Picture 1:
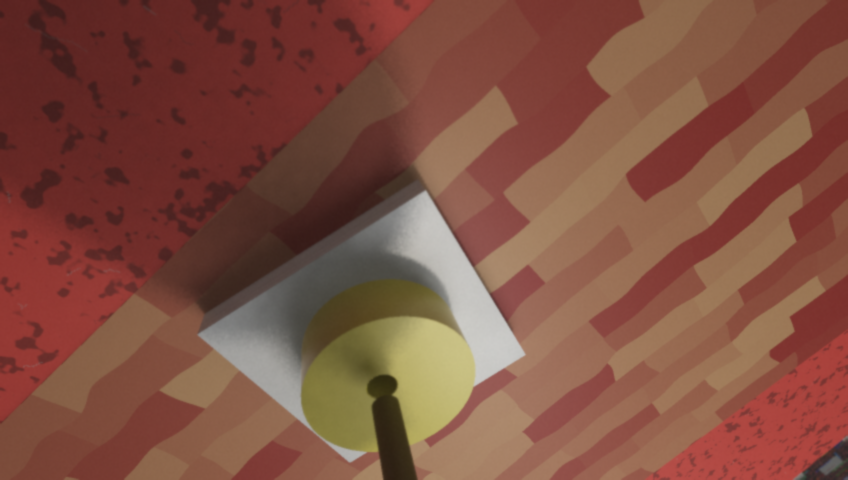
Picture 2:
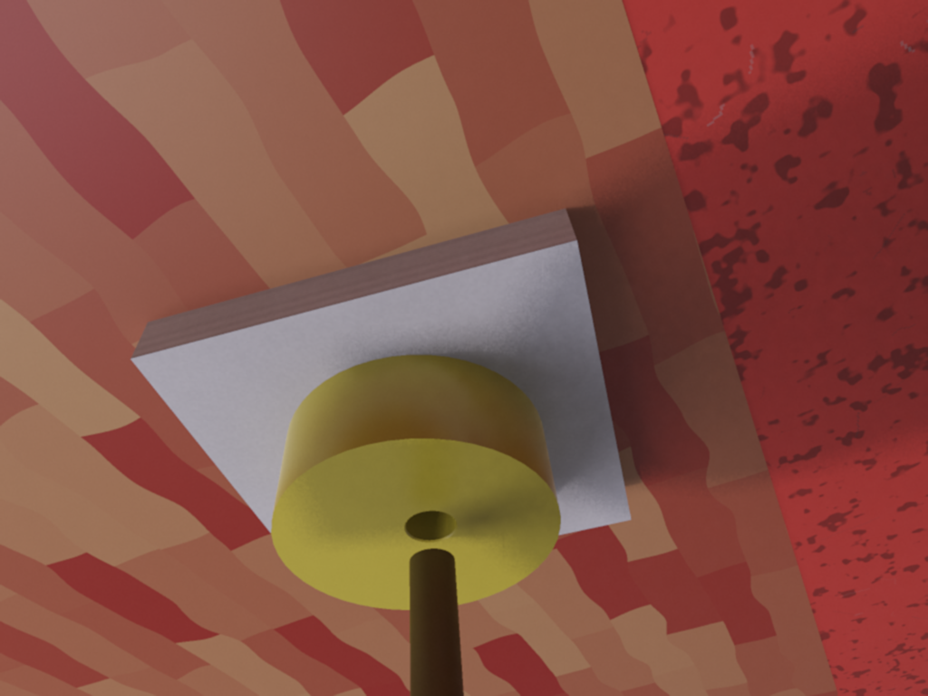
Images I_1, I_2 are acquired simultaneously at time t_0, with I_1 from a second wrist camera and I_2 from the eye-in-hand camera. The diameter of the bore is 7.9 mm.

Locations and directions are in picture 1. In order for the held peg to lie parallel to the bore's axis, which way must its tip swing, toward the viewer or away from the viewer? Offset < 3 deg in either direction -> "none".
none
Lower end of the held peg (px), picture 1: (385, 405)
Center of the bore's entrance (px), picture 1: (382, 387)
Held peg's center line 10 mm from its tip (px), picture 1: (392, 439)
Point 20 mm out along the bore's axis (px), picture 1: (395, 453)
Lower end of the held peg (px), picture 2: (432, 561)
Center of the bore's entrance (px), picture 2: (430, 526)
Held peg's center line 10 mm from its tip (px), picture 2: (434, 625)
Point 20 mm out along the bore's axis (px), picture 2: (434, 653)
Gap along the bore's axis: 6.2 mm
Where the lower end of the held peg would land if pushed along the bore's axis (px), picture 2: (431, 526)
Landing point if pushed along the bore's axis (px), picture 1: (381, 387)
